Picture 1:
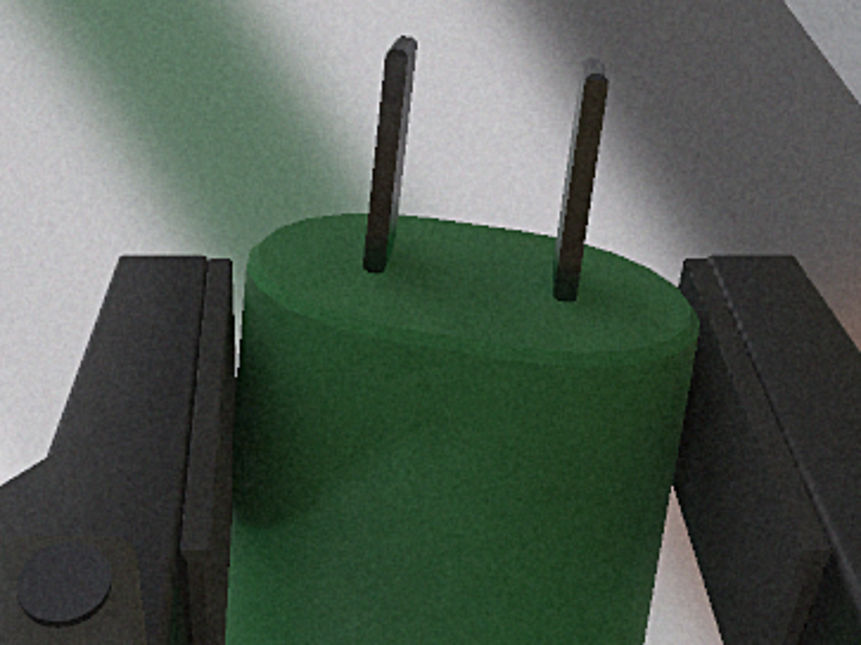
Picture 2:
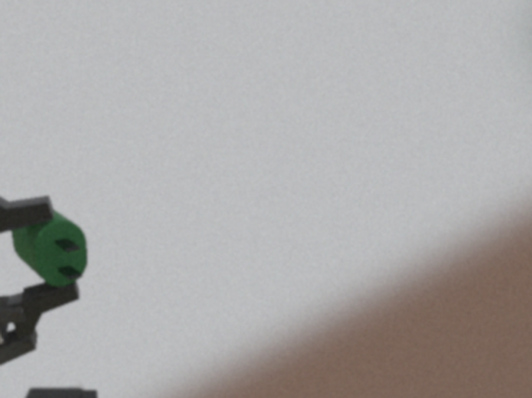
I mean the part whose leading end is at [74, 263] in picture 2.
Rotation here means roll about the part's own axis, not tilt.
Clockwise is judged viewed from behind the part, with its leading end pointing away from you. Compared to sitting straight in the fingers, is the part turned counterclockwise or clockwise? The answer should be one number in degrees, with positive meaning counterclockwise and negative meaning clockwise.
+11
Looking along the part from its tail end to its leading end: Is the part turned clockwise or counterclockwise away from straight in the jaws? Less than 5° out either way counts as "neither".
Counterclockwise
